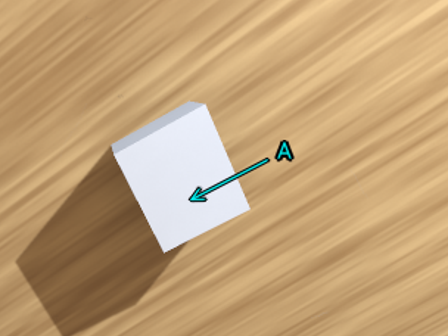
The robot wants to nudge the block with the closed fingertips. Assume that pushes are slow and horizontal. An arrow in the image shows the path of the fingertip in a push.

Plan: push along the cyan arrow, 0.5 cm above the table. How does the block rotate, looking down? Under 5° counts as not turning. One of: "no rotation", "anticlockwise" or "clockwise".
clockwise
